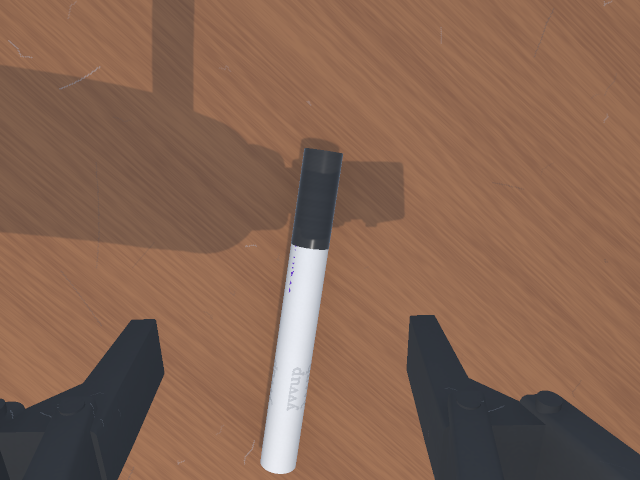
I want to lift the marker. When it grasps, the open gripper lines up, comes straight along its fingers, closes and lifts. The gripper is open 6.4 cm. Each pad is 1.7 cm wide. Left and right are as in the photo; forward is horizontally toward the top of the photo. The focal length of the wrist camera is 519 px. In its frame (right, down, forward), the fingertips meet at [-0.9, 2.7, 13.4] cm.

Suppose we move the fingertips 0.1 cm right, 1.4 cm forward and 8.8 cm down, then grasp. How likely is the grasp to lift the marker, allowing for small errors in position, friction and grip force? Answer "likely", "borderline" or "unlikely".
likely
